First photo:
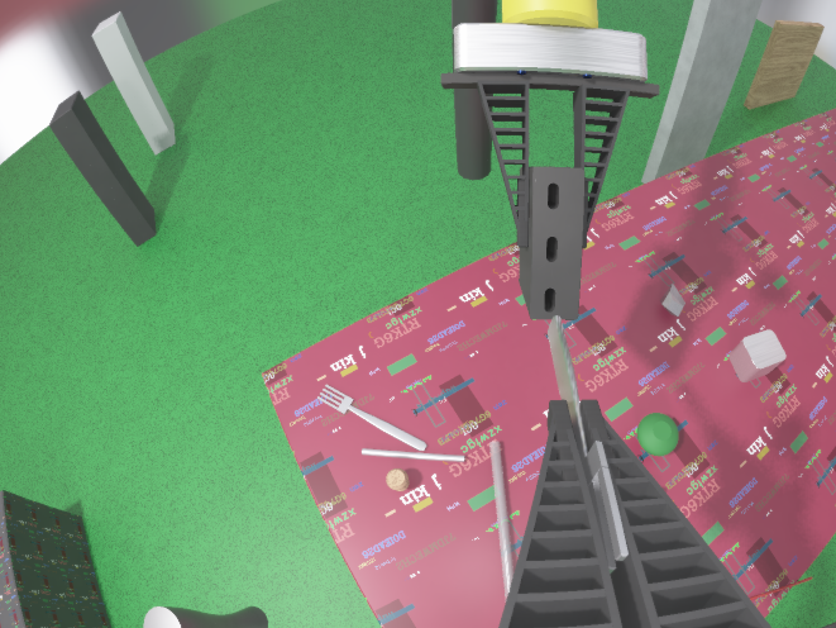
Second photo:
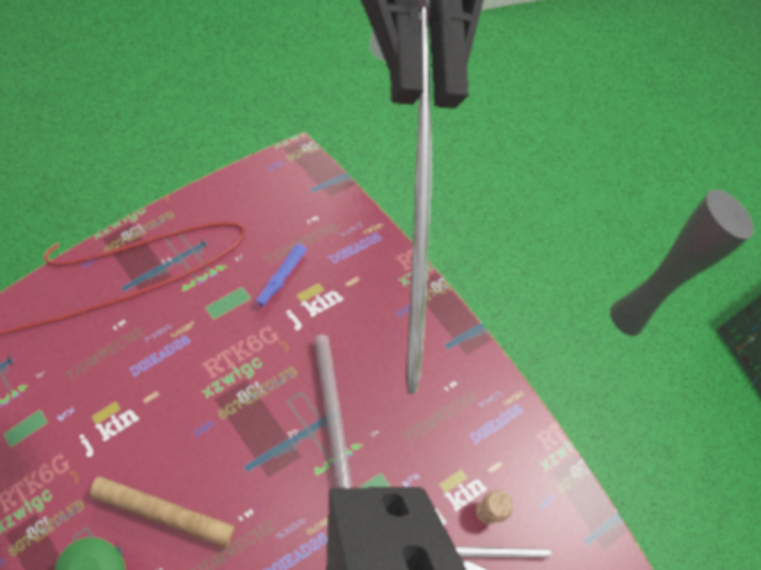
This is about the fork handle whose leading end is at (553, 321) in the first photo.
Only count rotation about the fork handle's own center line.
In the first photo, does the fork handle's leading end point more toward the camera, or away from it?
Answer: Away

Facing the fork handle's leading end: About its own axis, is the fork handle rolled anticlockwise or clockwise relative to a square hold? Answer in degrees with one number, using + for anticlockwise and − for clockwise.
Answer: 18

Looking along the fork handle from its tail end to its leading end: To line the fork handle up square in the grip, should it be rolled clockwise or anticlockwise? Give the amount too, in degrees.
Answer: 18° anticlockwise
